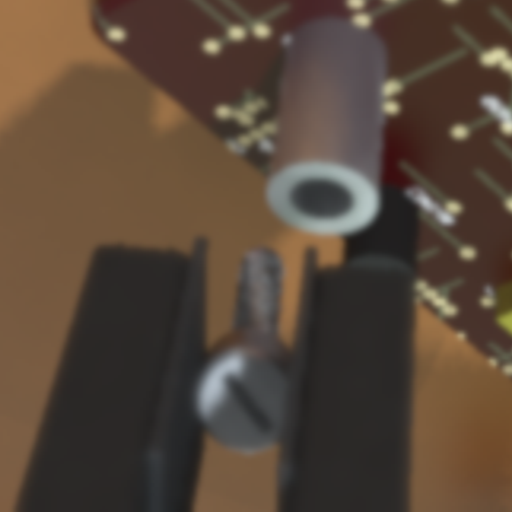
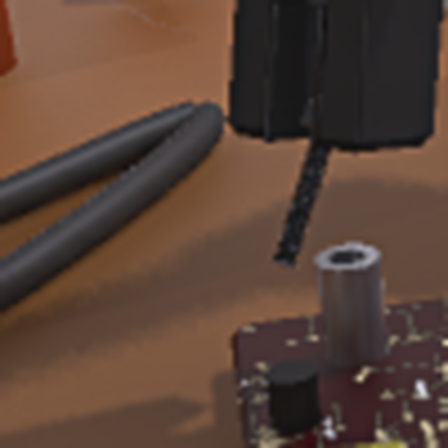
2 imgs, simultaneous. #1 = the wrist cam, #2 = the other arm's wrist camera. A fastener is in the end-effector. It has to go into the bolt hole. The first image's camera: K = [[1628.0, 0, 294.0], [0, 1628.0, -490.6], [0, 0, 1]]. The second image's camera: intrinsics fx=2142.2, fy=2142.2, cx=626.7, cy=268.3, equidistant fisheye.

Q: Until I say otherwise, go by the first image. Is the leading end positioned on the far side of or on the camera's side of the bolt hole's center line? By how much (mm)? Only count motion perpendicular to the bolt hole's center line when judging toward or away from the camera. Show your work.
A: The first image: leading end at [262, 268], bolt hole at [322, 198]
The second image: leading end at [283, 265], bolt hole at [347, 257]
Let g be the gap along the axis, d the offset away from the first image's camera, and s the offset to the right in the first image
s ≈ -3.4 mm
In the first image it looks 4.7 mm out along the axis: 0.81 g + 0.59 d + 0.01 s = 4.7
In the second image it looks -0.2 mm out along the axis: 0.93 g - 0.28 d - 0.25 s = -0.2
Solving: g = 0.9 mm, d = 6.8 mm
Answer: 6.8 mm to the far side
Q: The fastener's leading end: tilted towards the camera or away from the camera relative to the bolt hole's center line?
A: away
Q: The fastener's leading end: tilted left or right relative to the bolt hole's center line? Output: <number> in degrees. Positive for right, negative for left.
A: -1
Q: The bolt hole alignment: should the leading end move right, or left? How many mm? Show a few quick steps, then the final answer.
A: Leading end at [262, 268], bolt hole at [322, 198]
Gap along the axis ≈ 0.9 mm
Pushed straight in, it lands at [263, 255]
Its miss has a component of 51.3 px left
Scale that way ≈ 15.06 px/mm
Offset = 51.3 / 15.06 = 3.4 mm
Answer: 3.4 mm right
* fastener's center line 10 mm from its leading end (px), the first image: [254, 334]
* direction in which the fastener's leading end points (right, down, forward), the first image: [0.03, 0.06, 1.00]
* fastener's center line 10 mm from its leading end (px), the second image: [310, 179]
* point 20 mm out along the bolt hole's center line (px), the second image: [330, 87]
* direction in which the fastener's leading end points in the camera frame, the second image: [-0.28, 0.95, -0.10]
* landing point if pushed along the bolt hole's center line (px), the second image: [284, 273]
